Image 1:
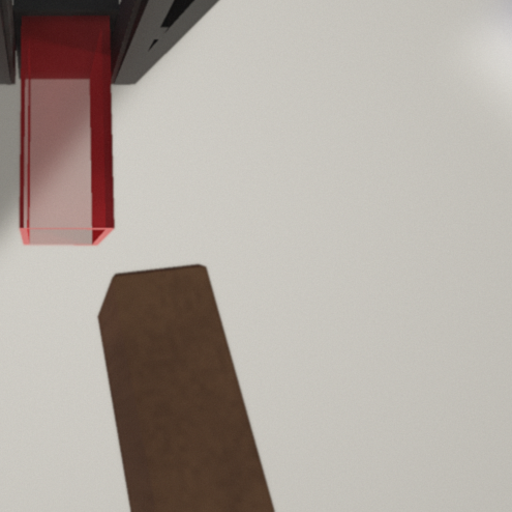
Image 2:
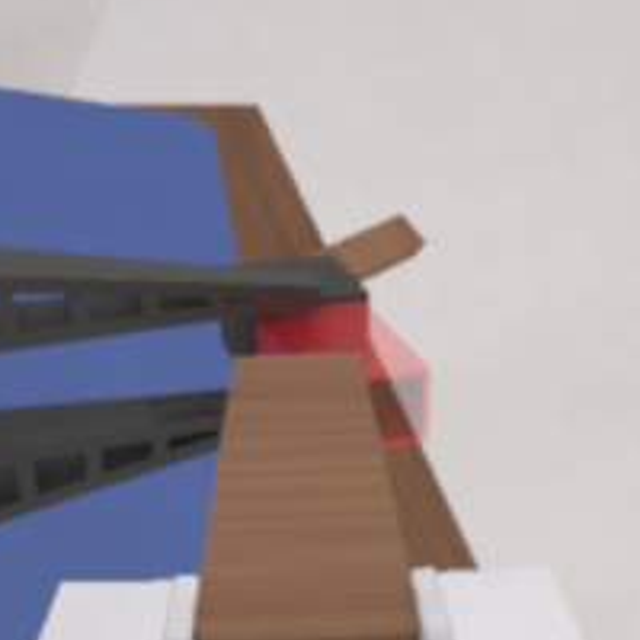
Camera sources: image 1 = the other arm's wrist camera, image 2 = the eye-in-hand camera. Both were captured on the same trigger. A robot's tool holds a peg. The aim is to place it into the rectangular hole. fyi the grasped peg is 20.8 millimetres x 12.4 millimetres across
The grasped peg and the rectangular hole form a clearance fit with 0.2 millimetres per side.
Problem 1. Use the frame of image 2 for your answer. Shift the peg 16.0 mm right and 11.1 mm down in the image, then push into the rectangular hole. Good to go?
No. Swing the peg's tail end 15.3° right and 6.8° down in the image, pivoting on its tip. Then make that move, and push it straight in.
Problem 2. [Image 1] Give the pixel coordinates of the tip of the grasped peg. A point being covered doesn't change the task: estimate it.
x=144, y=290
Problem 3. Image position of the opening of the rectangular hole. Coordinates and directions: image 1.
x=63, y=237
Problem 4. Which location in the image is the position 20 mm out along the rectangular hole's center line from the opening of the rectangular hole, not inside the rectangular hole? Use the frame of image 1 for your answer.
x=63, y=350
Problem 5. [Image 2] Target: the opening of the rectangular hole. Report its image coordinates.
x=368, y=413
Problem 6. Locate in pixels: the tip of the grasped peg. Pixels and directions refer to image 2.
x=298, y=389
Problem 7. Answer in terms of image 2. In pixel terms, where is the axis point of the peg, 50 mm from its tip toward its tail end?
x=302, y=508
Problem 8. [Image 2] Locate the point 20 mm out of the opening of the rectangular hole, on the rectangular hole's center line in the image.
x=407, y=461
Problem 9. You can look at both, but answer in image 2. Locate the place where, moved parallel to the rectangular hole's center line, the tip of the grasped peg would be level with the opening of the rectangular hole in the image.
x=283, y=367
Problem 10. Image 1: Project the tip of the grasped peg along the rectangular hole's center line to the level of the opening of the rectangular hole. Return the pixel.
x=141, y=224
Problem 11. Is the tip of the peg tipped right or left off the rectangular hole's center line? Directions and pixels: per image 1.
left
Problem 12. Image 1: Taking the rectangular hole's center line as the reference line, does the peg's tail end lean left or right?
right
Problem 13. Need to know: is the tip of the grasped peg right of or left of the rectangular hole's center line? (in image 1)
right
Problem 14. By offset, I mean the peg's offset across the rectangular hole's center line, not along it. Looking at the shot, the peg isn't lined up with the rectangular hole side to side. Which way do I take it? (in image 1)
Left
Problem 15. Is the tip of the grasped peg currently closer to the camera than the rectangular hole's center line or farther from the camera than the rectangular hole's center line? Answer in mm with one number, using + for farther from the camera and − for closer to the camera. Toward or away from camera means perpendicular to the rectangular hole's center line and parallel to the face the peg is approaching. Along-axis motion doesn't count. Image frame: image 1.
-14.5
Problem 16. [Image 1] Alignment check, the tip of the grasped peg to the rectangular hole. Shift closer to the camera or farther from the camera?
farther
